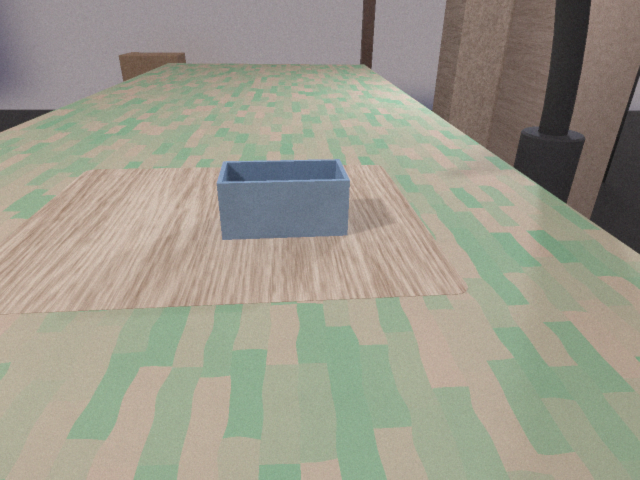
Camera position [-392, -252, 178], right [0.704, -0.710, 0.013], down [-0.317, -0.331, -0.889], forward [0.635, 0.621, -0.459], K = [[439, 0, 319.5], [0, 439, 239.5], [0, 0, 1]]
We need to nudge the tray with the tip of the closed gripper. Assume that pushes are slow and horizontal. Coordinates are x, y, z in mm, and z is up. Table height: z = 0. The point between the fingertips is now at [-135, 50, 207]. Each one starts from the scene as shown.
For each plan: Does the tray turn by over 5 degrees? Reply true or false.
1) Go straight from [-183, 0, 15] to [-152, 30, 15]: false
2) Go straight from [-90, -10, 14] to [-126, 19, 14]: false
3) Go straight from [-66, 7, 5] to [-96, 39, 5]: true
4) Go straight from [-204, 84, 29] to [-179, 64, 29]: false
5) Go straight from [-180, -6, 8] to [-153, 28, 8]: false
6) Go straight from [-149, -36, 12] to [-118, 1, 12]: true
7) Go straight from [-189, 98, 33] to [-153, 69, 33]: true
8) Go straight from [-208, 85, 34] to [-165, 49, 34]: false
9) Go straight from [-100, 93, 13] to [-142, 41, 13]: false
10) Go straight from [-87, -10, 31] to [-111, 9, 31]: false
